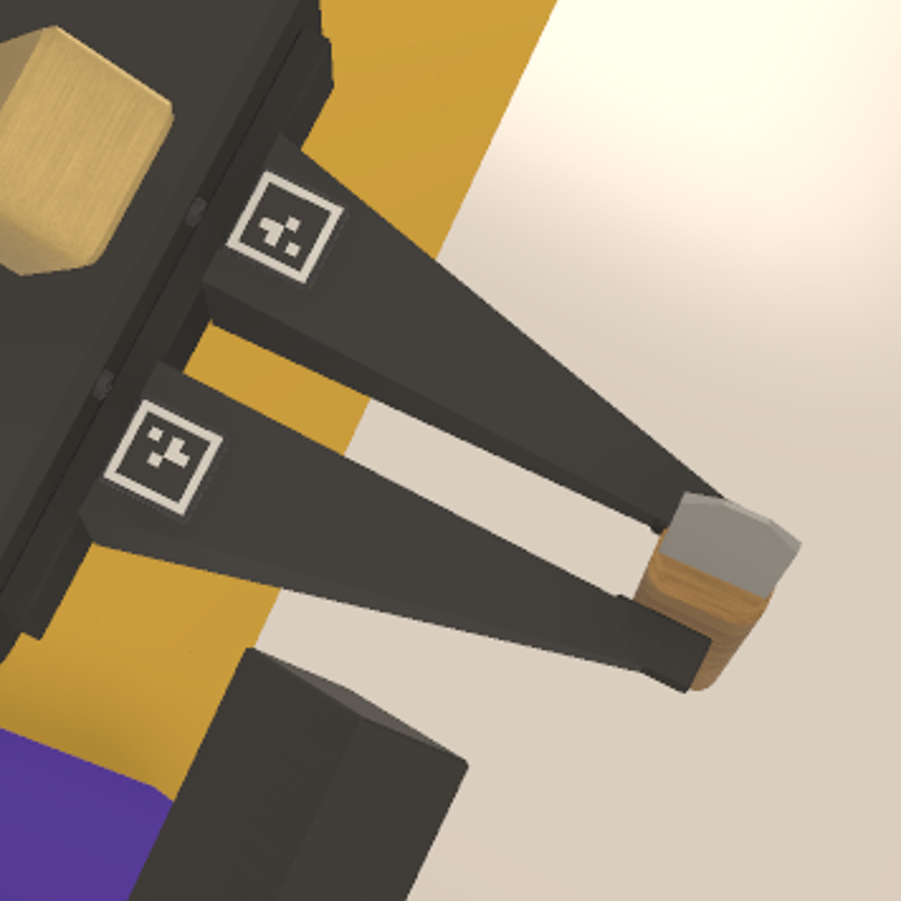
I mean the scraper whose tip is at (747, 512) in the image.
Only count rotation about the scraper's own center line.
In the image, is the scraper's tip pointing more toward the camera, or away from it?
Toward
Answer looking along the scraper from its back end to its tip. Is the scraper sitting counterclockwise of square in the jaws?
No
